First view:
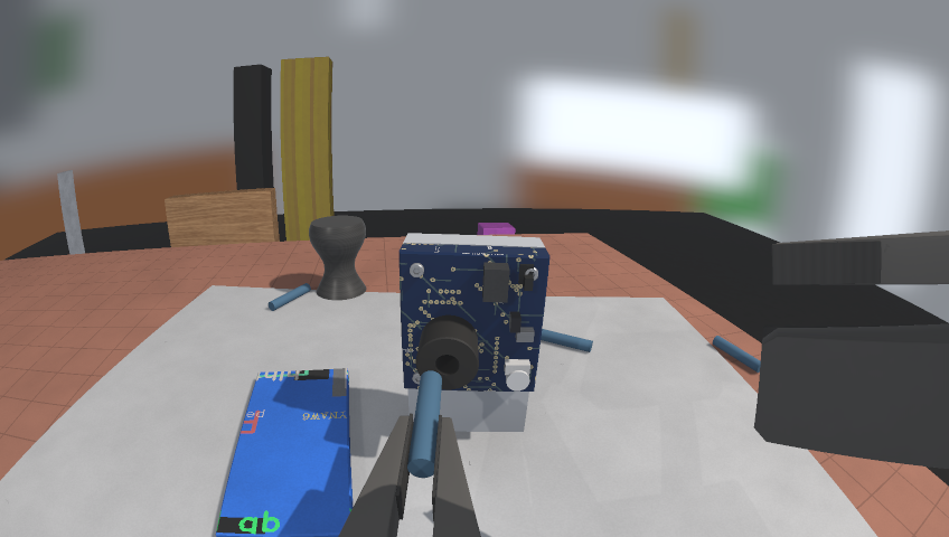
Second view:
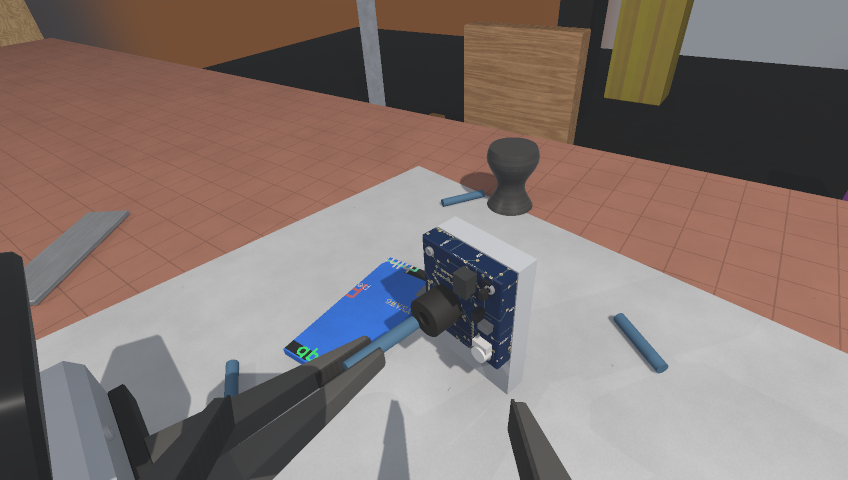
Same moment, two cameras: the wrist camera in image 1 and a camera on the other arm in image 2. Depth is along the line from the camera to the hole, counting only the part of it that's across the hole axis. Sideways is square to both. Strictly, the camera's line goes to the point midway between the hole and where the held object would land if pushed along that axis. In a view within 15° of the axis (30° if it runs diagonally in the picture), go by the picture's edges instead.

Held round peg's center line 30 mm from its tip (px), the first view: [423, 450]

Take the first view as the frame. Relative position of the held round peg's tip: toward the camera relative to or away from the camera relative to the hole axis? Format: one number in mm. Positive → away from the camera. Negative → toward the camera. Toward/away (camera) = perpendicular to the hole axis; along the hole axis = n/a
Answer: +4.7

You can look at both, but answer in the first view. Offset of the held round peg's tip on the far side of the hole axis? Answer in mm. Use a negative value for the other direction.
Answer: +4.7
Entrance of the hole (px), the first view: [447, 365]
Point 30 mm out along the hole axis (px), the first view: [441, 434]
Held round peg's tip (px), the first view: [431, 379]
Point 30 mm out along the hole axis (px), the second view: [367, 357]
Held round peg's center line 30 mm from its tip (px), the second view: [359, 360]
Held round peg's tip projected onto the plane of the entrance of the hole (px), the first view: [431, 376]

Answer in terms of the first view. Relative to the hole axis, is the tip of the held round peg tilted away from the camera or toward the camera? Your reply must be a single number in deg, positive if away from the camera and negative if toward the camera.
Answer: +1
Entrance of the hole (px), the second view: [423, 319]
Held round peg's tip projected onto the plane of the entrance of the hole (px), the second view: [417, 320]
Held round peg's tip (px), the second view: [414, 322]
